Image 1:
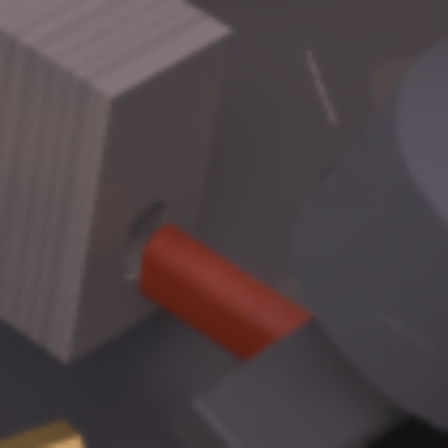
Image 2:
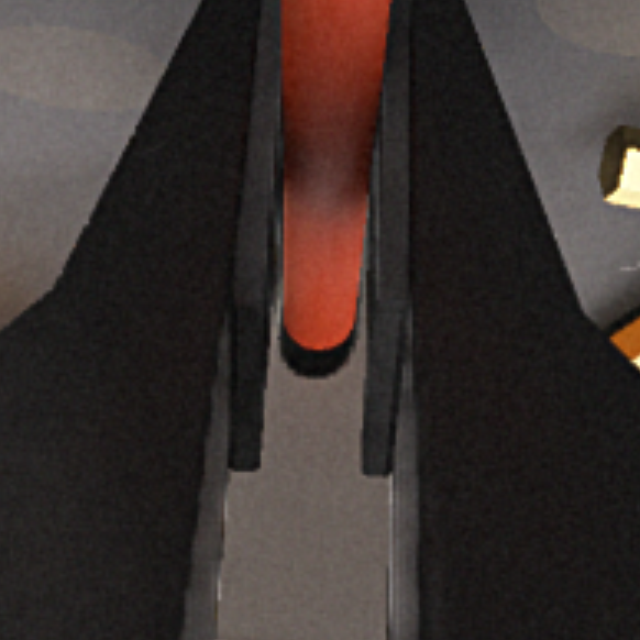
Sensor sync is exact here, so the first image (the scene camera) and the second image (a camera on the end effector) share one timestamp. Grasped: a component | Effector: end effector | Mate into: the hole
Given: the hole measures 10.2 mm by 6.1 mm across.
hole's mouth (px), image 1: [144, 240]
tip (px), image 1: [155, 258]
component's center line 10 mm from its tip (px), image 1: [222, 302]
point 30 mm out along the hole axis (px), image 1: [350, 375]
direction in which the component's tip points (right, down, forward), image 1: [-0.63, -0.51, 0.59]
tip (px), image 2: [320, 290]
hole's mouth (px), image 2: [317, 314]
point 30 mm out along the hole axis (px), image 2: [324, 183]
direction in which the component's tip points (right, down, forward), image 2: [-0.07, 0.49, 0.87]
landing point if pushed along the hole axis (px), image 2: [320, 297]
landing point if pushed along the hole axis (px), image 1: [142, 250]

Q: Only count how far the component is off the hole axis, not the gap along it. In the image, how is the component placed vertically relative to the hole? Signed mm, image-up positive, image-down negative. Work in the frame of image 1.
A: -1.0 mm

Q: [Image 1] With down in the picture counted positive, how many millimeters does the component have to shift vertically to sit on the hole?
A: -1.0 mm

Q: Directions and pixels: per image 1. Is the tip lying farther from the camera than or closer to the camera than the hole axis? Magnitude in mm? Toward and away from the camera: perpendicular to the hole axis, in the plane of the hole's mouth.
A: 0.9 mm farther

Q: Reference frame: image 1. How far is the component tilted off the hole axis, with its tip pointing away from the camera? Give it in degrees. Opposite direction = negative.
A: 0
